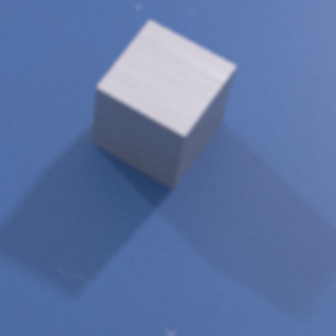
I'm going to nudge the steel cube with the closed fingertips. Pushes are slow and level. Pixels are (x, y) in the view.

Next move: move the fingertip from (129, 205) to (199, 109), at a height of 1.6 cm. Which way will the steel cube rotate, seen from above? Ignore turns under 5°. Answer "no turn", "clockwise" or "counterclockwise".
counterclockwise

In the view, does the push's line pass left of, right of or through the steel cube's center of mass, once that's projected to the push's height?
Right of it

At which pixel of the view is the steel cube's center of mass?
(161, 104)

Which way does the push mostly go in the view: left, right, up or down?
up
